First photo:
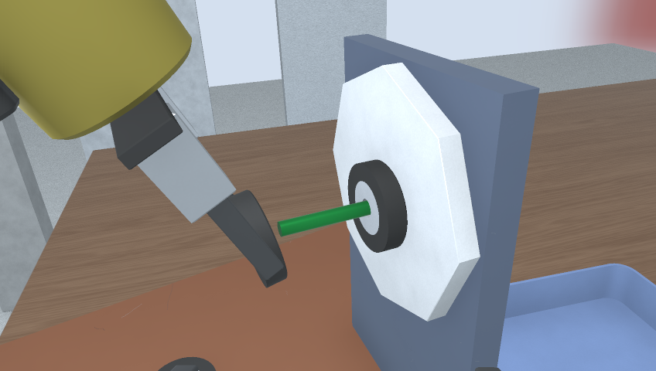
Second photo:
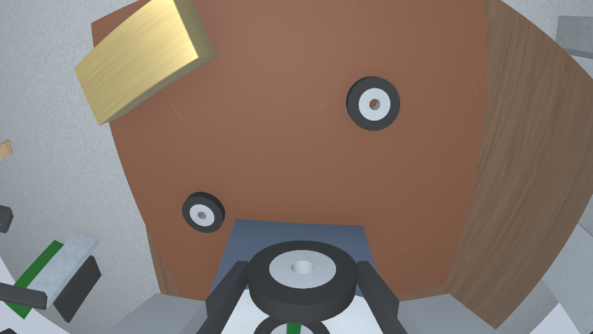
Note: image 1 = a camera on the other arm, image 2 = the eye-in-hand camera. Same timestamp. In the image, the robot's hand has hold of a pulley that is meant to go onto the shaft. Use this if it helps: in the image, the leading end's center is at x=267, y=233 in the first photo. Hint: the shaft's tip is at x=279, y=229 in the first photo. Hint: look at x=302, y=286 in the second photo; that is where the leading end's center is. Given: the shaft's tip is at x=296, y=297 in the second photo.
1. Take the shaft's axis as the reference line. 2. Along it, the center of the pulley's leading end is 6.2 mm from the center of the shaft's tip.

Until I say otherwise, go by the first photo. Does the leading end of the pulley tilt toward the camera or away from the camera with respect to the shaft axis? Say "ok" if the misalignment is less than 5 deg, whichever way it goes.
ok
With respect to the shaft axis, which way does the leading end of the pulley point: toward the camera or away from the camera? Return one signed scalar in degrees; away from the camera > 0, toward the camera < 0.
-3
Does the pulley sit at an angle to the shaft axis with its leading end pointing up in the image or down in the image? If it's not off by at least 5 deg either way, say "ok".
up
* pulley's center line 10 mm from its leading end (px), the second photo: x=302, y=270
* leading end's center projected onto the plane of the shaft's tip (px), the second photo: x=301, y=294
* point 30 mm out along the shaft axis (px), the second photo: x=300, y=254
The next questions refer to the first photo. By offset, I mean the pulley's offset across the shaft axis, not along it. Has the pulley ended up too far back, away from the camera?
Yes
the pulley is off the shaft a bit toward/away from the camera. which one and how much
away, 3.1 mm
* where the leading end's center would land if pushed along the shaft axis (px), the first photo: x=278, y=230
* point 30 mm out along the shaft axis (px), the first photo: x=222, y=243
